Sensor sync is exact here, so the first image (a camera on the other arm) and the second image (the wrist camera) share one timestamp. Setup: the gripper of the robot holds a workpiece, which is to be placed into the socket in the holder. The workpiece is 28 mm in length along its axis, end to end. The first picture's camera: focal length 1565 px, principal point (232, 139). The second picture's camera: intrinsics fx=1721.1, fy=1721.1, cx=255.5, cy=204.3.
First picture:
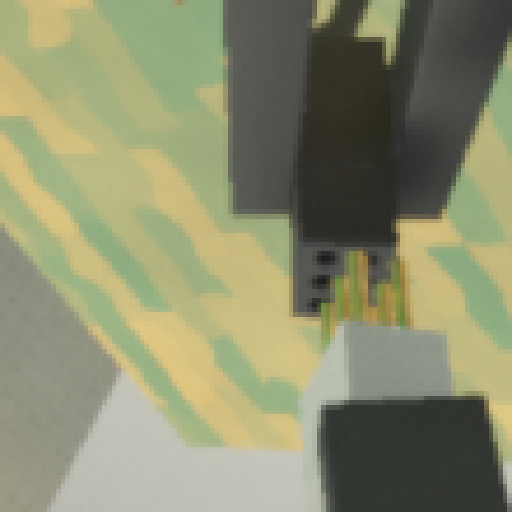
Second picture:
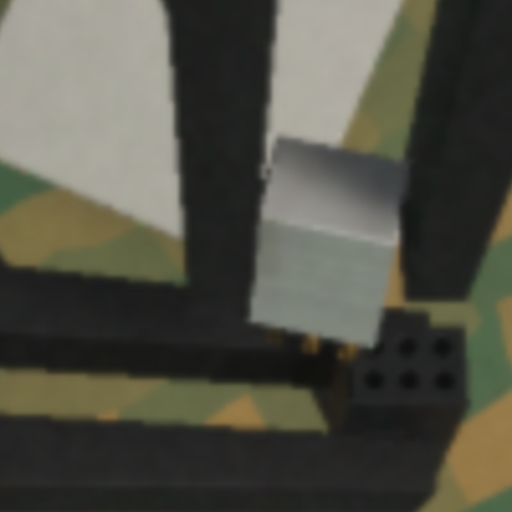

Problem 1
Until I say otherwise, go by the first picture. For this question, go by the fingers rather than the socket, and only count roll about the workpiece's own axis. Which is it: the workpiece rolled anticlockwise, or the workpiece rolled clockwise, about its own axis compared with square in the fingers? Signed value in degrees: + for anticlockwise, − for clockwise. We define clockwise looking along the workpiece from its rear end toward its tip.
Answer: -13
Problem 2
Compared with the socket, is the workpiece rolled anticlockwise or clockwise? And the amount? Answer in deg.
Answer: clockwise, 13°
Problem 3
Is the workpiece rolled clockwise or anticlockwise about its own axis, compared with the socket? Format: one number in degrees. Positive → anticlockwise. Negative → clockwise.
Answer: -13
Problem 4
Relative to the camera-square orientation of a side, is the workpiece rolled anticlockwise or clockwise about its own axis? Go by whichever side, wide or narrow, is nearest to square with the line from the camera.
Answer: clockwise
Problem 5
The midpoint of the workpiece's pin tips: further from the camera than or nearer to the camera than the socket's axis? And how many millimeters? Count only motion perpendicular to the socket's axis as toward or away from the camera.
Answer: nearer, 9.6 mm
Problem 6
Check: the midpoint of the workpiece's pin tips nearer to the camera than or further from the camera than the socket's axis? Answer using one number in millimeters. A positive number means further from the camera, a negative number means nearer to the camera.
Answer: -9.6
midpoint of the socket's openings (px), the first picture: (343, 283)
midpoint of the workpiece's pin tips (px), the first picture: (362, 284)
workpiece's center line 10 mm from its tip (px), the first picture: (372, 393)
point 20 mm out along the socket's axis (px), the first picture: (351, 493)
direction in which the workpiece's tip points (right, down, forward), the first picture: [-0.02, -0.76, 0.65]
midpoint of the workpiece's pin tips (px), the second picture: (315, 330)
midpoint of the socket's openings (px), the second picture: (408, 362)
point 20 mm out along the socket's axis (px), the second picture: (435, 279)
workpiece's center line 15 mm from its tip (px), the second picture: (325, 259)
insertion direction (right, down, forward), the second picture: [-0.04, 0.45, 0.89]
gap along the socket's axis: 6.7 mm
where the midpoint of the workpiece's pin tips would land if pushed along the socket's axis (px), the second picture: (310, 356)
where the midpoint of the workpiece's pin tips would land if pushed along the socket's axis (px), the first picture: (359, 217)
